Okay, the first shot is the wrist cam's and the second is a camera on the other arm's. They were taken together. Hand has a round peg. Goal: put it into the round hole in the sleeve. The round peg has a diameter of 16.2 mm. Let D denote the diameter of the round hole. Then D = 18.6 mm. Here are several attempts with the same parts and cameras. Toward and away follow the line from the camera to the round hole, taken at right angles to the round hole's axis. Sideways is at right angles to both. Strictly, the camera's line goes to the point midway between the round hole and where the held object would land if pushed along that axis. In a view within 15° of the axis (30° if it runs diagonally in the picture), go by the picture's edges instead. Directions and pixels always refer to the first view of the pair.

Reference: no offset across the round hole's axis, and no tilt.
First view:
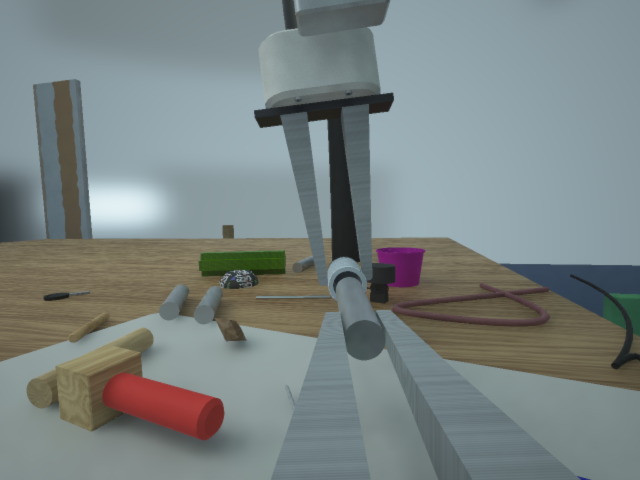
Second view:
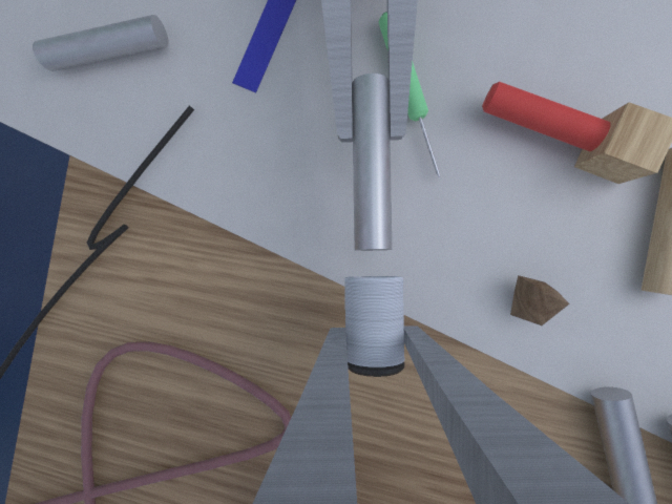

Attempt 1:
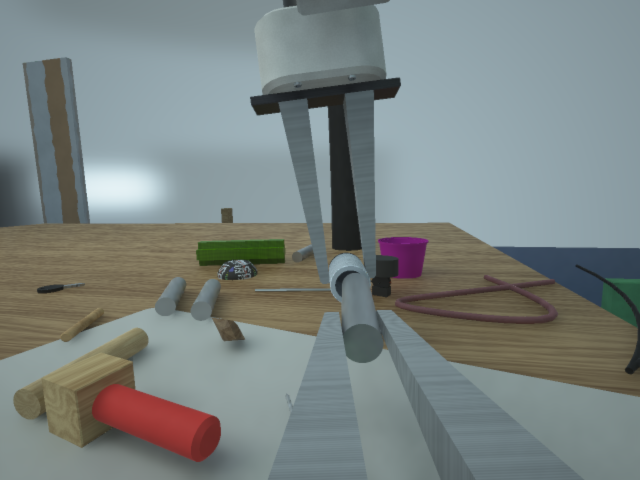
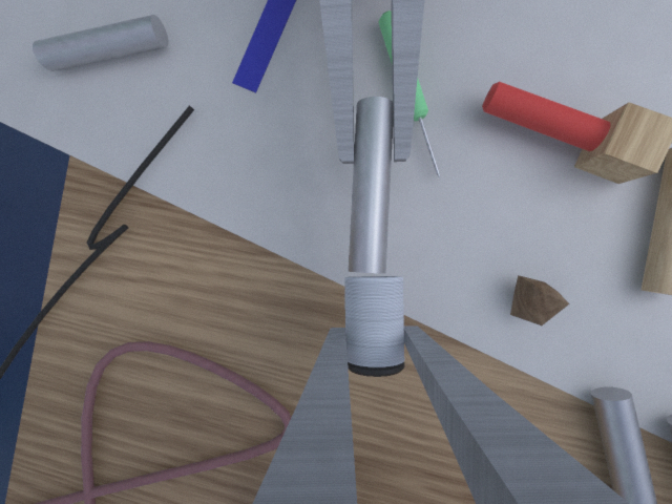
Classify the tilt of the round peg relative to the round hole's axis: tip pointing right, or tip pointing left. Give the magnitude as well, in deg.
3.6° right
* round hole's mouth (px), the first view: (350, 285)
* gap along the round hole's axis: 2 mm

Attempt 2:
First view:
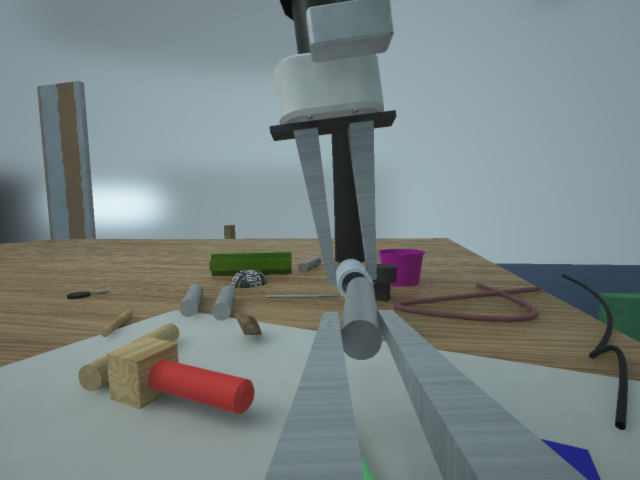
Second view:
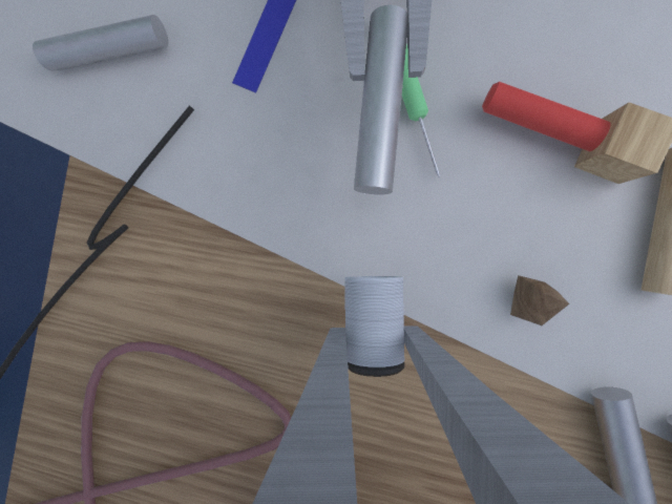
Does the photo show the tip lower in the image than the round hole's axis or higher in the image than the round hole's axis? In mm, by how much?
6 mm higher
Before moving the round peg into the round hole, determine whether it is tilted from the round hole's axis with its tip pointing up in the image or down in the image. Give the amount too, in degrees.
0.1° down
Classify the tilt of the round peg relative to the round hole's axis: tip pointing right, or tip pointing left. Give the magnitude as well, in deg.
6.3° right
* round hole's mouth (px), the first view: (355, 284)
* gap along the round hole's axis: 36 mm

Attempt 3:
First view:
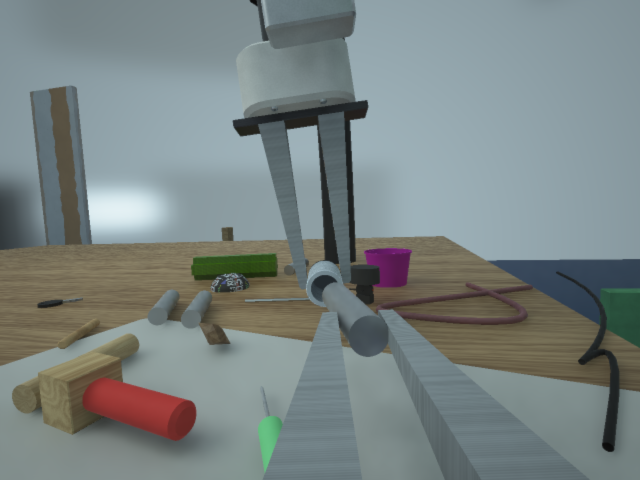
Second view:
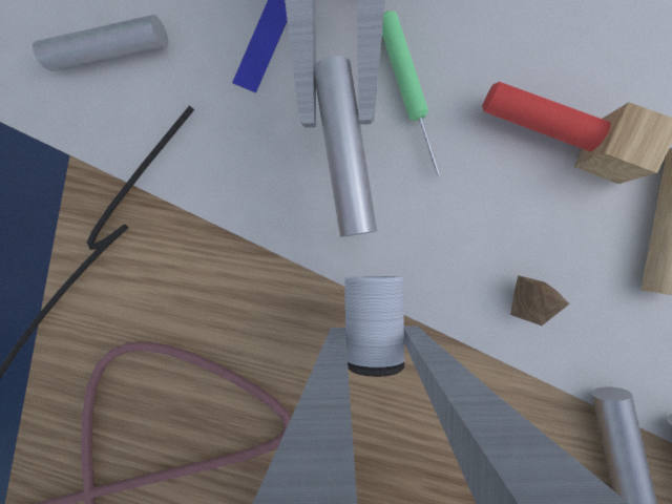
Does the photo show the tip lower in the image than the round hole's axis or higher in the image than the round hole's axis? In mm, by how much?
1 mm higher
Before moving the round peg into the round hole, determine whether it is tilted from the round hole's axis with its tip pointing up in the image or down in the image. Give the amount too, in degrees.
3.8° down
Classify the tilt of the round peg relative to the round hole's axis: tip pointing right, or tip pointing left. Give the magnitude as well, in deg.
7.9° left
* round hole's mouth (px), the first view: (325, 288)
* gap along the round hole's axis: 19 mm

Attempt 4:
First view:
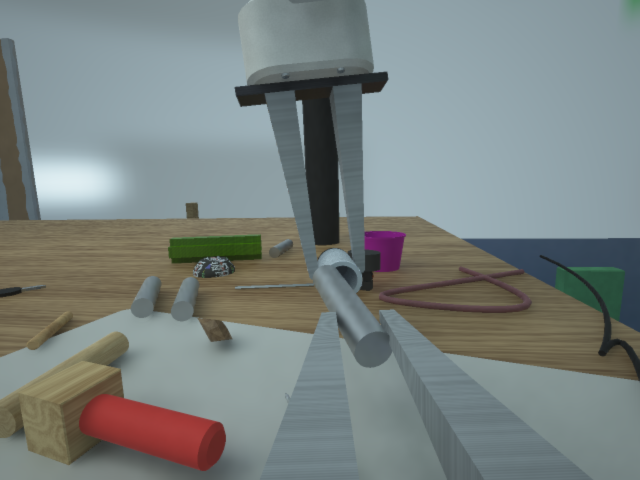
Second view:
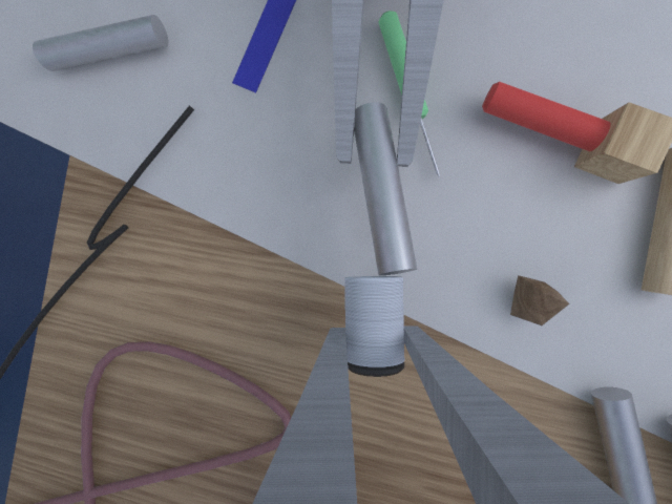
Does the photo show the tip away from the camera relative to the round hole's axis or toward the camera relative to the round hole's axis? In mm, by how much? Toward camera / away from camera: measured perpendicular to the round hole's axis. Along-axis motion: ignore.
7 mm toward
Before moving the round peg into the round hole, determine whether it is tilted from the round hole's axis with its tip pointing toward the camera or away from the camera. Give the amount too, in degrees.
9.1° toward
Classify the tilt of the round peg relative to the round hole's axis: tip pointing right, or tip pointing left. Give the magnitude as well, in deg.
5.4° left
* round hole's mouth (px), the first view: (342, 280)
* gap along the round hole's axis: 2 mm
